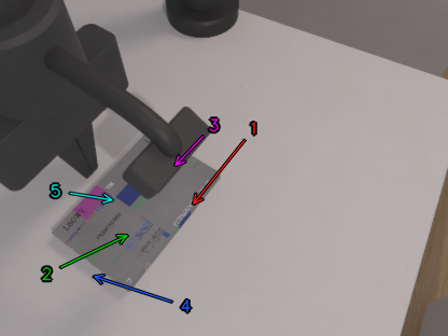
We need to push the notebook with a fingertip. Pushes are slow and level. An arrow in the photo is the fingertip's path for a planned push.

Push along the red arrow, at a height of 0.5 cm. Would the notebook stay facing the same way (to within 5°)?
No
